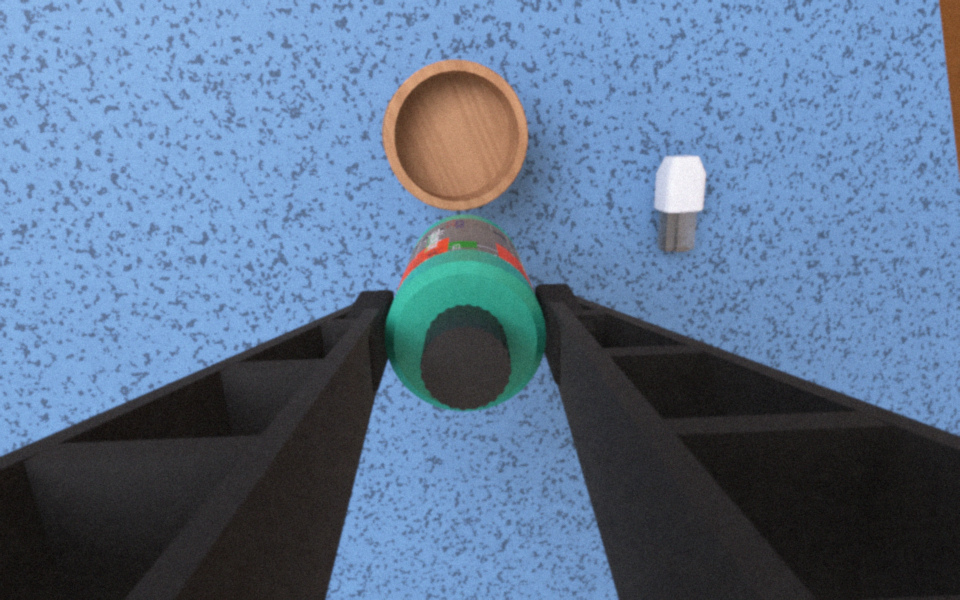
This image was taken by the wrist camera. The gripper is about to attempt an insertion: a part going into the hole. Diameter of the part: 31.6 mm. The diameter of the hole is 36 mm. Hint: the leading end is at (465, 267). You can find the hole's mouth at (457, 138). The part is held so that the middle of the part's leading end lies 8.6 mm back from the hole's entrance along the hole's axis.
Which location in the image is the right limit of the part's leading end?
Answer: (512, 267)

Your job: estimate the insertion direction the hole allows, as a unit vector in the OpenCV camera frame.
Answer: [-0.18, -0.30, 0.94]

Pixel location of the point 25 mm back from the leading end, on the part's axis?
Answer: (465, 292)

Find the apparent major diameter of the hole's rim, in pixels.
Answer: 131

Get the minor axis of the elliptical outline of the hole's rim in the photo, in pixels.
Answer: 124

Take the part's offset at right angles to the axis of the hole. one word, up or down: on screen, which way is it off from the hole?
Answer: down

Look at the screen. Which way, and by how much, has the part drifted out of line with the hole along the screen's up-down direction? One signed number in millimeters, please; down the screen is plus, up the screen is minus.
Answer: +36.0 mm

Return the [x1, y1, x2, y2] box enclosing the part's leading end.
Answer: [417, 220, 512, 312]

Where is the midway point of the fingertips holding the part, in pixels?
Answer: (465, 309)

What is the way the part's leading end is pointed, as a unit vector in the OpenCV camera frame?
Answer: [-0.03, -0.30, 0.95]

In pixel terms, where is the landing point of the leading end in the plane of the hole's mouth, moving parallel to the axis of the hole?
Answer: (460, 260)
